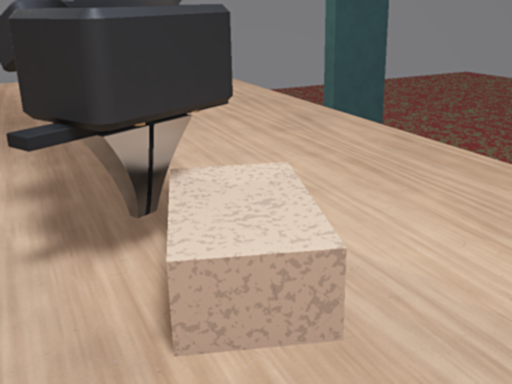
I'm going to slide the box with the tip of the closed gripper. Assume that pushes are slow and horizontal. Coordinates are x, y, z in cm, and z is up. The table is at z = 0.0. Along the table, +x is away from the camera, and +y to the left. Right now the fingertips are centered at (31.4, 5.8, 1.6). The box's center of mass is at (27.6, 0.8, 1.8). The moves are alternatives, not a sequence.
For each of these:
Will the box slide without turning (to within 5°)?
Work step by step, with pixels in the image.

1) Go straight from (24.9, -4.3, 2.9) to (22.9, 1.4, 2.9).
Center of mass: (242, 240)
Path: (374, 240) to (221, 267)
Looking along the push, its line passes 4.2 cm left of the center of mass.
Pushing on the left turns it clockwise.
Answer: No.

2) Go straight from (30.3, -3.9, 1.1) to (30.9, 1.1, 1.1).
Center of mass: (242, 240)
Path: (341, 229) to (237, 226)
Looking along the push, its line passes 3.2 cm right of the center of mass.
Pushing on the right turns it counterclockwise.
Answer: No.

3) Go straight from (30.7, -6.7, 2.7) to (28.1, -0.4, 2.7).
Center of mass: (242, 240)
Path: (400, 194) to (269, 216)
Looking along the push, its line passes 0.1 cm right of the center of mass.
That leaves almost no lever to turn it.
Answer: Yes.

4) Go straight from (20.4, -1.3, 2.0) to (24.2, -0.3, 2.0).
Center of mass: (242, 240)
Path: (304, 326) to (270, 271)
Looking along the push, its line passes 0.3 cm right of the center of mass.
That leaves almost no lever to turn it.
Answer: Yes.
